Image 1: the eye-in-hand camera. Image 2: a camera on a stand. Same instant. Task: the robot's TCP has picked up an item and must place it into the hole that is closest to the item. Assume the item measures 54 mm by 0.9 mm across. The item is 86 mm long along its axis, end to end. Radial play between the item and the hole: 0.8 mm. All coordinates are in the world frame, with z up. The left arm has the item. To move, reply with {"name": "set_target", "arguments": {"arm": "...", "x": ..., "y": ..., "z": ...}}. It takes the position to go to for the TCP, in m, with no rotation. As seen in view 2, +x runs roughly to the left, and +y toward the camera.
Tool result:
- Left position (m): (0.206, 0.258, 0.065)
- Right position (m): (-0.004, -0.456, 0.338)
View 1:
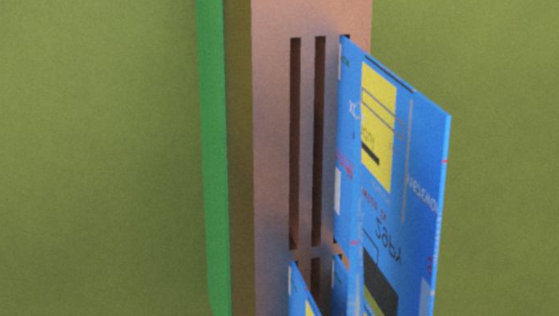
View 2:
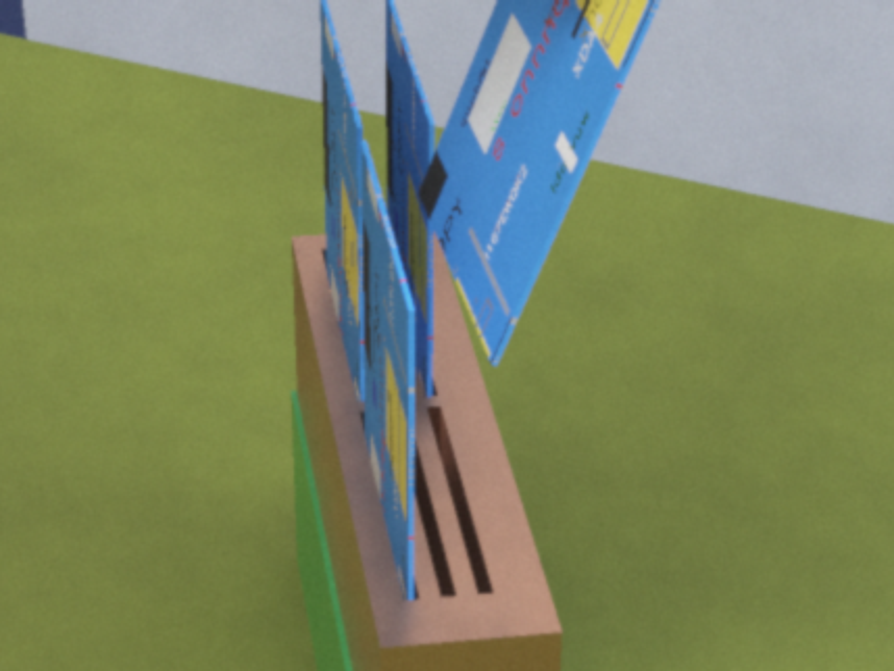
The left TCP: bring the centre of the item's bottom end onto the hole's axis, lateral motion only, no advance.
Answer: {"name": "set_target", "arguments": {"arm": "left", "x": 0.205, "y": 0.258, "z": 0.065}}
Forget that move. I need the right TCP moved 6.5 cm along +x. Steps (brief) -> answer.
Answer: Now at (-0.004, -0.456, 0.338)
Move by (0.065, 0.000, 0.000)
x: -0.004 + 0.065 = 0.061
y: -0.456 + 0.000 = -0.456
z: 0.338 + 0.000 = 0.338
=> {"name": "set_target", "arguments": {"arm": "right", "x": 0.061, "y": -0.456, "z": 0.338}}
